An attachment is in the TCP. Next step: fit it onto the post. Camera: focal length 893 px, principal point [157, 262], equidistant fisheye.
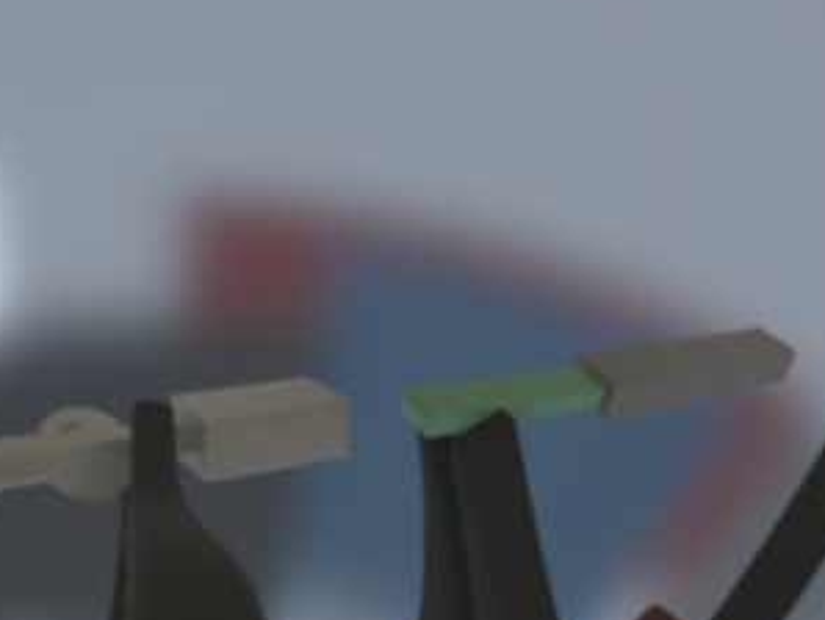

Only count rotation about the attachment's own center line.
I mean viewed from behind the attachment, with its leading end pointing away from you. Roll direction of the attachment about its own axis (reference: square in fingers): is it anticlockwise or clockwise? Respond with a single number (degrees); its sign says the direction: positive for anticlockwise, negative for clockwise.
+17
